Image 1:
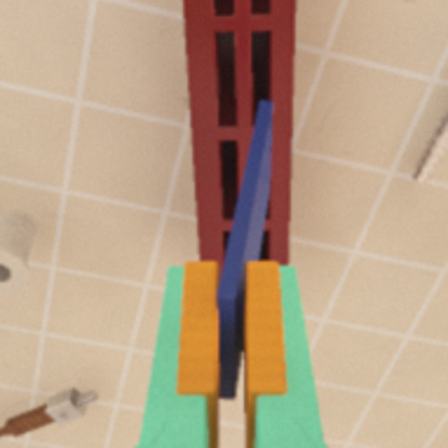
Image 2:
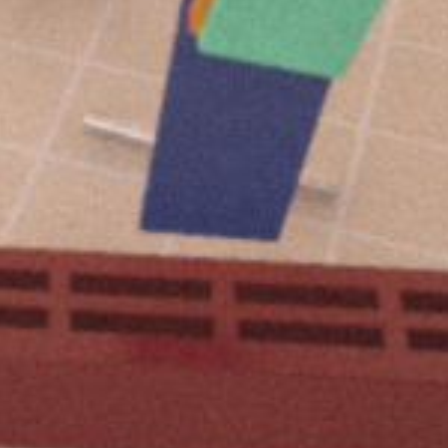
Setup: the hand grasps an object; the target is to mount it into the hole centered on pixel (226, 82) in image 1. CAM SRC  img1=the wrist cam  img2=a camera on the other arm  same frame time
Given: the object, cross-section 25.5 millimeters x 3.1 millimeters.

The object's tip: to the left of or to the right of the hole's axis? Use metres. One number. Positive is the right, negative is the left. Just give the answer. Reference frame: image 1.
0.010
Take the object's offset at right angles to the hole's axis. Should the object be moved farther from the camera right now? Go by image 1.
No
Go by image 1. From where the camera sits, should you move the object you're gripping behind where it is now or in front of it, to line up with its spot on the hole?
In front
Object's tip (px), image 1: (265, 145)
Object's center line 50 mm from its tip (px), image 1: (241, 273)
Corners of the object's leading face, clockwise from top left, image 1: (260, 100), (273, 100), (270, 187), (258, 187)
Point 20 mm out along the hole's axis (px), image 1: (225, 116)
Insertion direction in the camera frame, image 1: [0.00, -0.56, 0.83]
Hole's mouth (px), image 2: (143, 323)
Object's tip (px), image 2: (207, 230)
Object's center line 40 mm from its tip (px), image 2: (244, 91)
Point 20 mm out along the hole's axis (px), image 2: (154, 253)
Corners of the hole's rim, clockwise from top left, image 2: (70, 308), (215, 316), (216, 337), (69, 329)
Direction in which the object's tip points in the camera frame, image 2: [-0.01, 0.56, 0.83]
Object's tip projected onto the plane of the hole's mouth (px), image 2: (196, 286)
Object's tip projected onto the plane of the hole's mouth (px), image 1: (263, 116)
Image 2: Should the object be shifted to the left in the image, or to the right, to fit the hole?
It should be shifted to the left.
